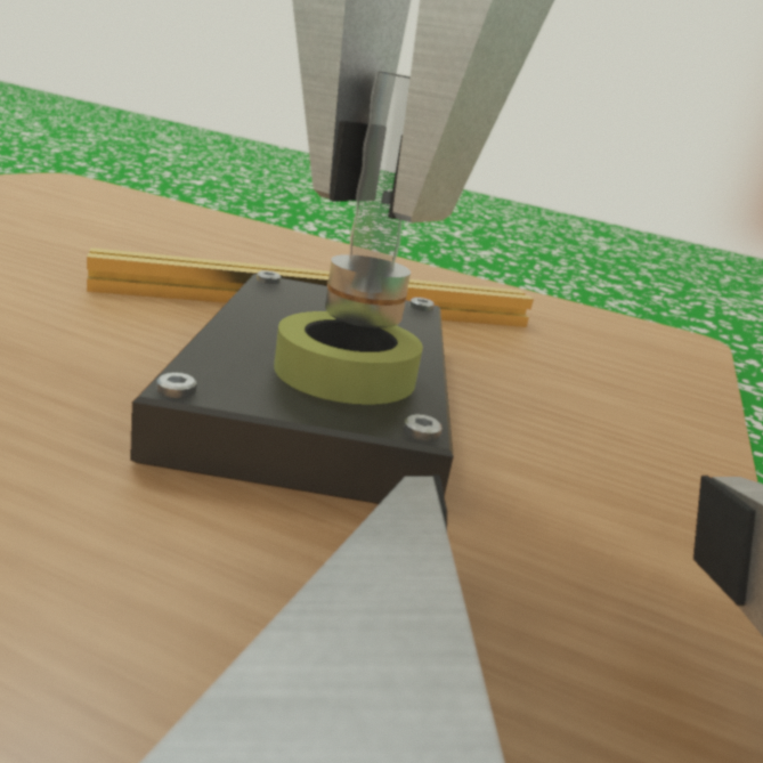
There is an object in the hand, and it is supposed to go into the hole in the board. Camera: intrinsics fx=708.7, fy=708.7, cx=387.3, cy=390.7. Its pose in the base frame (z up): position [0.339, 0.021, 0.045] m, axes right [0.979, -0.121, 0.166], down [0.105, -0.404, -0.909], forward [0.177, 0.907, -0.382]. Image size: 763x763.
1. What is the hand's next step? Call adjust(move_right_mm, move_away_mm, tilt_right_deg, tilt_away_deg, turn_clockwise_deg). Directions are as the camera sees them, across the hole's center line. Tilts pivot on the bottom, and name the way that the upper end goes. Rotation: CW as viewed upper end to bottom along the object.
adjust(-1.7, -5.1, 0, 0, 0)
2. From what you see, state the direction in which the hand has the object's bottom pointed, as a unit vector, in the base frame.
[0.00, 0.00, -1.00]
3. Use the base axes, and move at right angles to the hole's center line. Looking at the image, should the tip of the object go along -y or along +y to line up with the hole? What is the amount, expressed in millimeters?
4.9 mm -y
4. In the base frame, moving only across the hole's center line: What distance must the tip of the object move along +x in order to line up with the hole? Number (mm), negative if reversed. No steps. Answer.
-2.3
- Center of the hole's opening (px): (351, 335)
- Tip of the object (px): (363, 315)
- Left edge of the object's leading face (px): (326, 309)
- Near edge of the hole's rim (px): (348, 349)
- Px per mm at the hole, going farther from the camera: 1.7
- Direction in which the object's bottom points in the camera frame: [-0.17, 0.91, 0.38]
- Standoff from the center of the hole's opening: 2.8 mm
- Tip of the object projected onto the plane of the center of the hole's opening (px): (361, 328)
